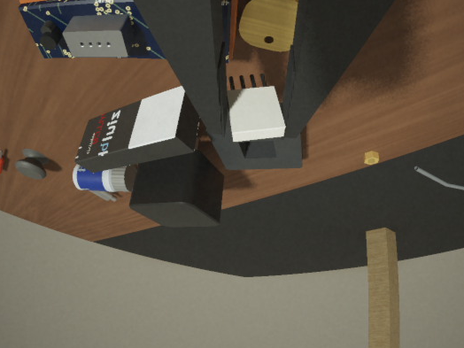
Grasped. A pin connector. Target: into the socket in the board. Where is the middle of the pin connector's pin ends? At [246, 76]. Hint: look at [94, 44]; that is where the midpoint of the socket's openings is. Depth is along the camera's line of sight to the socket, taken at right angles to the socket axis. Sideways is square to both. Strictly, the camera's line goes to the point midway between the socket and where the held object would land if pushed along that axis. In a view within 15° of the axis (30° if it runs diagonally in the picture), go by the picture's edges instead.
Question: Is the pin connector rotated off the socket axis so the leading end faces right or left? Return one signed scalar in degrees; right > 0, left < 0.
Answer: -10
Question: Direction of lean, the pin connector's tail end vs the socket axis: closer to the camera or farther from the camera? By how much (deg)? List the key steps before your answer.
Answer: Leading end at [246, 76]
20 mm back along its center line: [256, 122]
If it were straight, that would be at [242, 125]
The difference has a component of 6.5 px closer to the camera
At about 2.15 px/mm, that's 6.5 / 2.15 = 3.0 mm
Its tail end leans asin(3.0 / 20) = 9° that way, so its leading end points farther from the camera
Answer: Closer, 9 degrees
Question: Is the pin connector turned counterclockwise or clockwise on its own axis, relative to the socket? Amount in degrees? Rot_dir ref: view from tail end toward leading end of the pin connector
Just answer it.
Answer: Counterclockwise, 3 degrees
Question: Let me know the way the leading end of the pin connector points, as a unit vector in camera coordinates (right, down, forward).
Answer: [-0.16, -0.84, 0.53]
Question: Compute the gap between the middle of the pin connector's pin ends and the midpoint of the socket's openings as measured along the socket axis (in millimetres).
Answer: 2.8 mm
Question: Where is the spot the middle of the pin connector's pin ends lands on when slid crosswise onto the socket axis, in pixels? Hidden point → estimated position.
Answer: [91, 50]
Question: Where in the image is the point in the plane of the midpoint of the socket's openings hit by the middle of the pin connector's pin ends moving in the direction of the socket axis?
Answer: [247, 70]
